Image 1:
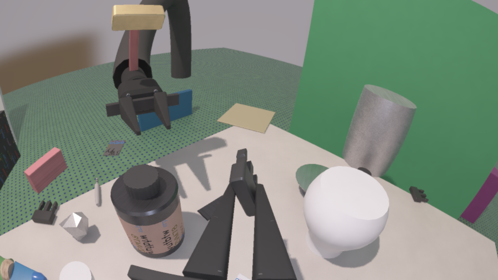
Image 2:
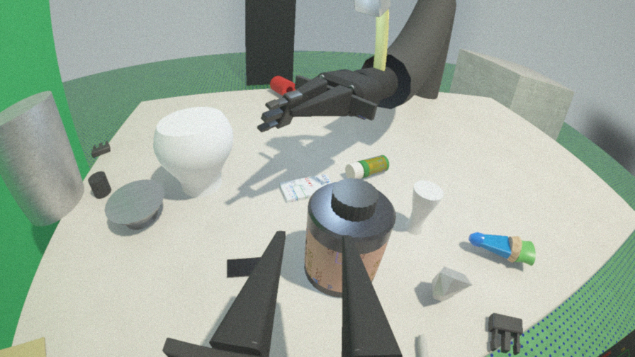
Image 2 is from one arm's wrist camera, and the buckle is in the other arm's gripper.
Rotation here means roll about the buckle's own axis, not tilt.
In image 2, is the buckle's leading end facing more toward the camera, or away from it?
Toward

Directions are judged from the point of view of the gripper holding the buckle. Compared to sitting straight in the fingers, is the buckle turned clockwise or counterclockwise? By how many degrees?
Counterclockwise, 21°
